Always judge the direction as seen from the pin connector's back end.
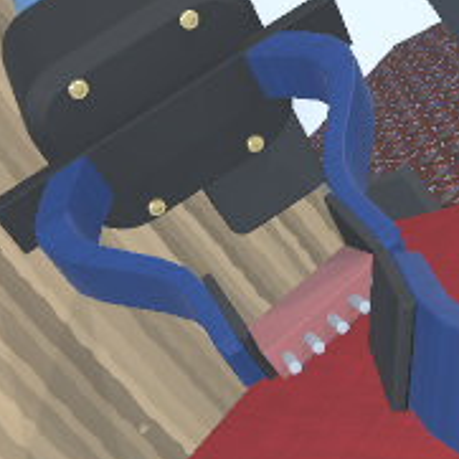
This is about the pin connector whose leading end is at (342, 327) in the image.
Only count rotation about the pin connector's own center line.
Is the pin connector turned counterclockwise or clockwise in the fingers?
Clockwise
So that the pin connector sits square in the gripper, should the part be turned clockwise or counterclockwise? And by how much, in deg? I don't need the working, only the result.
7° counterclockwise
